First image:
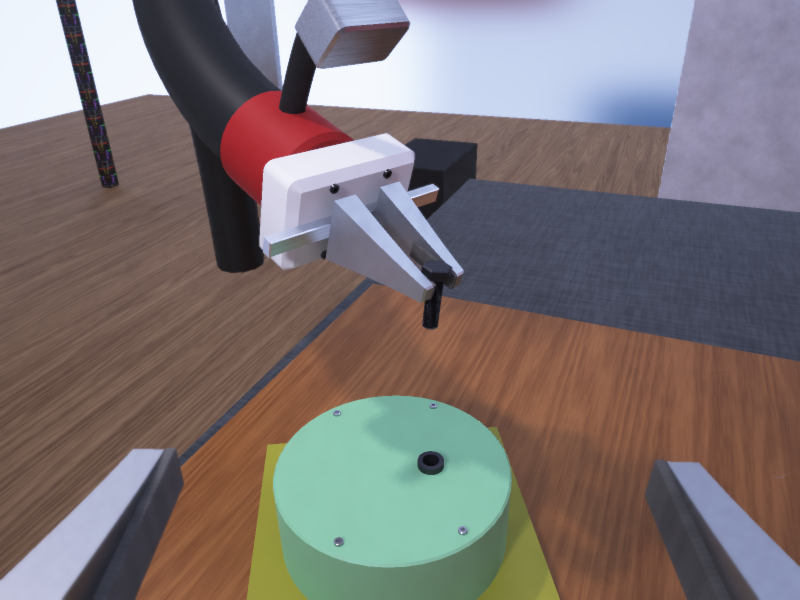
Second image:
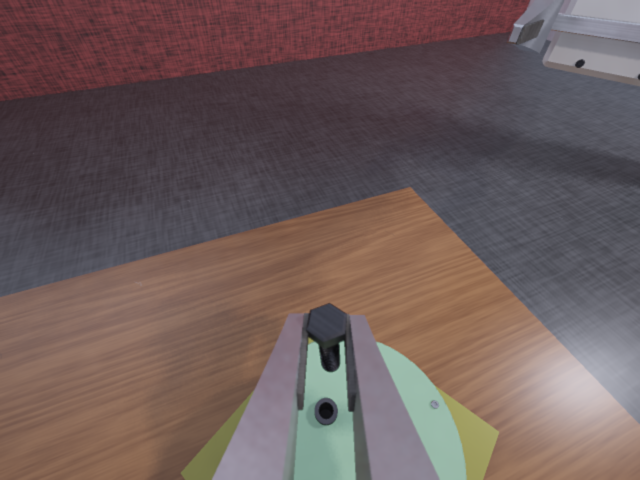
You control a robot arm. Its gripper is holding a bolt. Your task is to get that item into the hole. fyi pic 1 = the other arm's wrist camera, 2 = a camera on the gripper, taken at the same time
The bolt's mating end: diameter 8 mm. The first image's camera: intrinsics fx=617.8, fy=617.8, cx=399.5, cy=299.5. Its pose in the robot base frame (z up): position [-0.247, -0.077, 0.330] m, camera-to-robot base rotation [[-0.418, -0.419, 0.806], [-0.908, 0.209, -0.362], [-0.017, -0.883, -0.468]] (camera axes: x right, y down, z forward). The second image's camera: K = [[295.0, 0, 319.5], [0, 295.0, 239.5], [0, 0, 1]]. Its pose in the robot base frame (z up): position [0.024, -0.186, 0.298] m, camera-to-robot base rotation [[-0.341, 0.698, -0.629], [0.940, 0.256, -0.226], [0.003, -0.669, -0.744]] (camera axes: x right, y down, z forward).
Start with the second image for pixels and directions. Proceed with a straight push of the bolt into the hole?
Not yet. Swing the bolt's top 4° right and 4° down in the image, pivoting on its leading end. Move the bolt 1.2 mm up in the image. Then push it straight in.
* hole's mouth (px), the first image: (430, 460)
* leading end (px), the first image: (429, 325)
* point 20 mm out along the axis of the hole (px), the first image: (431, 431)
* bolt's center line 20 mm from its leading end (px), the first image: (434, 288)
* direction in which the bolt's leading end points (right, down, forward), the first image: [-0.08, 0.88, 0.47]
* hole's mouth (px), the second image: (326, 410)
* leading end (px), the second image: (330, 362)
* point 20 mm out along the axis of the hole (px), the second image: (326, 402)
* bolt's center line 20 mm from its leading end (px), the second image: (328, 338)
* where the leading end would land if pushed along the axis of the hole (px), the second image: (326, 412)
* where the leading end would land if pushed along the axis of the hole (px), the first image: (429, 459)
